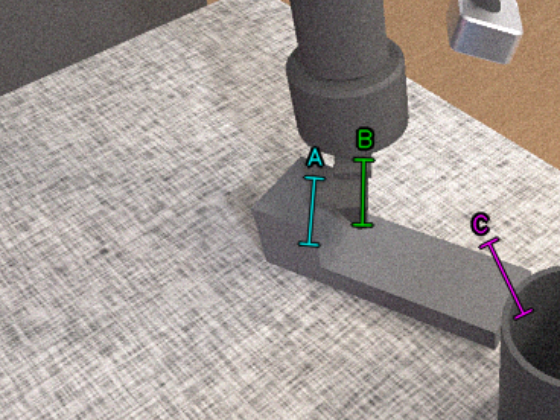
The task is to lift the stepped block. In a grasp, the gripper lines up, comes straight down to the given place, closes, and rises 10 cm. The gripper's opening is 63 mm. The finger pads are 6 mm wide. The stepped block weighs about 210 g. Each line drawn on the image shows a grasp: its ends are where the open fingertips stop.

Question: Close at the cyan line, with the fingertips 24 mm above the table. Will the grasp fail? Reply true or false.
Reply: true
